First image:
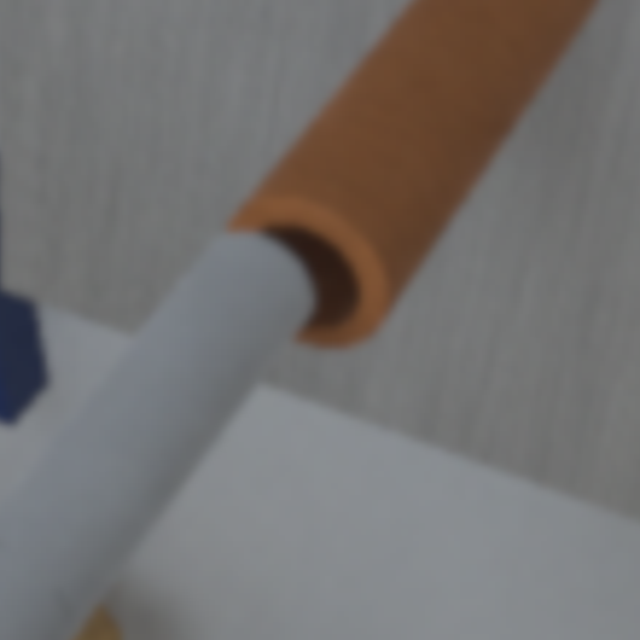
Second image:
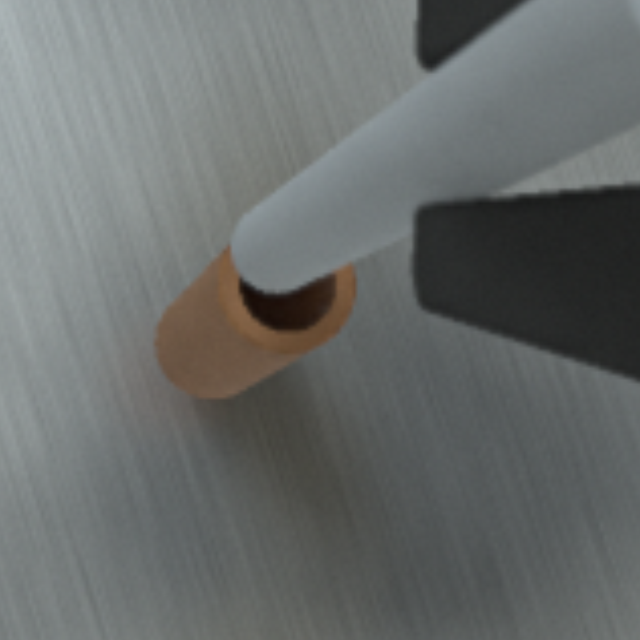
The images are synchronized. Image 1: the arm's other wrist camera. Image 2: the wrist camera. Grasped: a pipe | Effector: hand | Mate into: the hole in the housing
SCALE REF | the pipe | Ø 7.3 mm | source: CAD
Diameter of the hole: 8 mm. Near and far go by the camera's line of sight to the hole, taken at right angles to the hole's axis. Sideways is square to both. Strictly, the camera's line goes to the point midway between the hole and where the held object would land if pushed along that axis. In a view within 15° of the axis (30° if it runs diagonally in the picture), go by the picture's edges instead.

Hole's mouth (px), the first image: (301, 276)
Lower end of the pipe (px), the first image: (259, 280)
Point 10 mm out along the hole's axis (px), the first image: (238, 360)
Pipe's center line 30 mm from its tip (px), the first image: (19, 588)
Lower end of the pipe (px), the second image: (276, 247)
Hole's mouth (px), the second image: (287, 284)
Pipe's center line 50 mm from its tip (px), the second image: (406, 169)
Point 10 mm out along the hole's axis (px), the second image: (308, 268)
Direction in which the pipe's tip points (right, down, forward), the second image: [0.00, 0.04, 1.00]
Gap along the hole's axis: 5.3 mm
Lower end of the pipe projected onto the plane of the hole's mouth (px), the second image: (266, 256)
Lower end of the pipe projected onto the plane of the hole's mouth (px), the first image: (292, 237)
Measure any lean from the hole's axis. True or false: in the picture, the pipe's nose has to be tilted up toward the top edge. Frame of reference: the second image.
False
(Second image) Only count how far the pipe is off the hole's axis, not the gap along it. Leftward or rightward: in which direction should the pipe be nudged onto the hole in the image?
Rightward
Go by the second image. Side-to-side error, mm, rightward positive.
-1.7 mm
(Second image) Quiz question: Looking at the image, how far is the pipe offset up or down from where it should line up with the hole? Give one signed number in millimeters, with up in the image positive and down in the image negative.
+2.3 mm
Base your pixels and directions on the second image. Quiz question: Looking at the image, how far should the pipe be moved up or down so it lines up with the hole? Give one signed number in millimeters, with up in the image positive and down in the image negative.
-2.3 mm
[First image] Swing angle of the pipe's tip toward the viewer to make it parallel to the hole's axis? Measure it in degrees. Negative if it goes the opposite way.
-3
